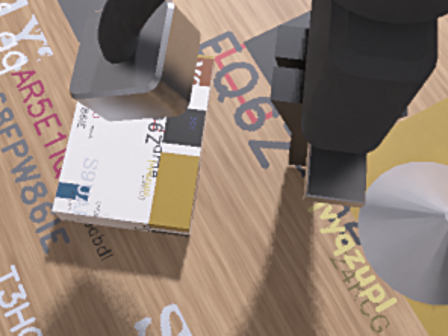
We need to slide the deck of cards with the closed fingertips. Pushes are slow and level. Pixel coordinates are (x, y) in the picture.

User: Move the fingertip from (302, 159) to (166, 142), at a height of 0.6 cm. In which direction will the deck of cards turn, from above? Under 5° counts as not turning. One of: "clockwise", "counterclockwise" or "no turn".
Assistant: no turn
